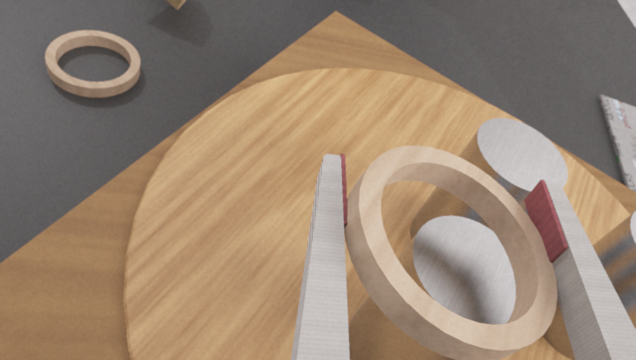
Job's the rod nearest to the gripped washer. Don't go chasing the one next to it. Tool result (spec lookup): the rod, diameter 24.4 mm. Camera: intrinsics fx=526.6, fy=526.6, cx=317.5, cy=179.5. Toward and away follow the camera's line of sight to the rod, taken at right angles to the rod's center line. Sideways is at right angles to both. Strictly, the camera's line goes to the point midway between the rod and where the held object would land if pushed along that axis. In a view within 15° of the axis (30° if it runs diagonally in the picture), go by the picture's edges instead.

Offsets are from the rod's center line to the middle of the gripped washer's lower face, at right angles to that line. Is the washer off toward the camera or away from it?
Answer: toward
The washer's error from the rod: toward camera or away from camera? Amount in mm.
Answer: Toward camera, 11.4 mm.
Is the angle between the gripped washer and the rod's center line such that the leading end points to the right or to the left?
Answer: Left
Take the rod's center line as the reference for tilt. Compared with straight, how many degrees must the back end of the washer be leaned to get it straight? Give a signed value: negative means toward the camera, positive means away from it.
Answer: -6°
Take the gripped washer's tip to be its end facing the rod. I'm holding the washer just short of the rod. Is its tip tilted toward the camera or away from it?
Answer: Toward the camera.
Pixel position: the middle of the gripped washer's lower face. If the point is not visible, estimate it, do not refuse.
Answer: (442, 252)
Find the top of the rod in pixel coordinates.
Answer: (470, 267)
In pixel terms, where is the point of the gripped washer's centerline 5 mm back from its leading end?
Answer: (460, 237)
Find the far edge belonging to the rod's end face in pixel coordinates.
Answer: (499, 236)
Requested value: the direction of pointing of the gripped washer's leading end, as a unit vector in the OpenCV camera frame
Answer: [-0.41, 0.58, 0.70]
